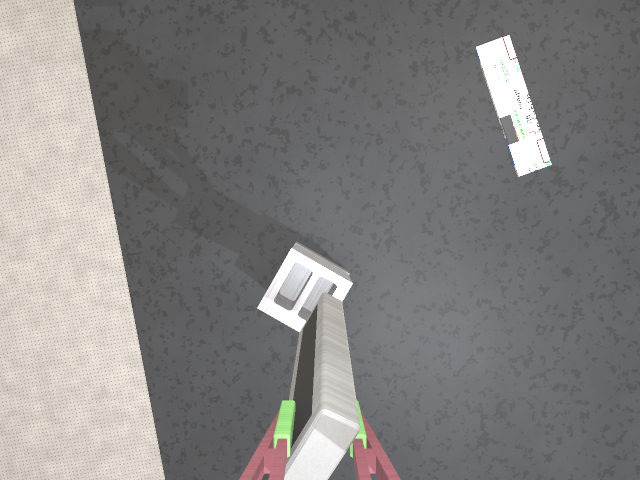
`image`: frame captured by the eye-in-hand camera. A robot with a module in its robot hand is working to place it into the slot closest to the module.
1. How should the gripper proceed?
Tilt the module's tail end 9° toward the top of the picture, pivoting on its tip. Move the module 2.4 mm left and 3.3 mm toward the top of the picture. Then push it straight in.
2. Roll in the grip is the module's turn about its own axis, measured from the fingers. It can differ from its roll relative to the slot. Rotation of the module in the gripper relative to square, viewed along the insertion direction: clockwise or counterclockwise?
Clockwise
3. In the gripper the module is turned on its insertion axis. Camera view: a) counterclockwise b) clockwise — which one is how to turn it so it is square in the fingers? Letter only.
a
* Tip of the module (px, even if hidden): (320, 317)
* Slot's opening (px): (317, 300)
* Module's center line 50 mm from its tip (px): (319, 365)
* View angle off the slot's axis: 14°
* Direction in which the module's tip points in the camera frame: [0.01, -0.20, 0.98]
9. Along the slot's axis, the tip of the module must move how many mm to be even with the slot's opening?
Hard to tell from nearly end-on: probably 15 to 38 mm. A look from the side would settle it.
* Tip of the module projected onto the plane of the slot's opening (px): (320, 304)
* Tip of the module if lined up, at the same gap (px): (316, 312)
